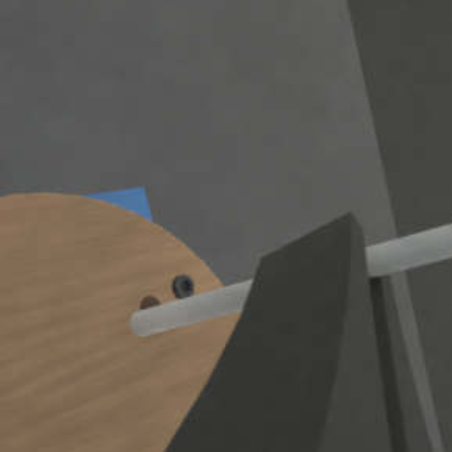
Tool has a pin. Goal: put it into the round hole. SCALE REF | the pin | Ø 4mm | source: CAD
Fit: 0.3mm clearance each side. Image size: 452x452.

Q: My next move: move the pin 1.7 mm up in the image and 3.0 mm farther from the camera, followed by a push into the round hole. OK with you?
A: Yes. It's already straight, so go ahead.
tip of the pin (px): [140, 323]
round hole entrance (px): [151, 310]
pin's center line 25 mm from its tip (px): [257, 292]
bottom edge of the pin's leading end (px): [142, 336]
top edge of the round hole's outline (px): [148, 295]
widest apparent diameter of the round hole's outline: 29 px
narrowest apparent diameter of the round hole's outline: 22 px
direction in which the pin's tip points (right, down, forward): [-0.82, 0.29, 0.49]
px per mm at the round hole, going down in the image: 6.2

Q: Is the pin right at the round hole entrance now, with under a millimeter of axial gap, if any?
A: yes
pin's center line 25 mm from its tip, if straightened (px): [257, 292]
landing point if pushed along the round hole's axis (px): [139, 324]
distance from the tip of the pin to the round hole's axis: 3.5 mm
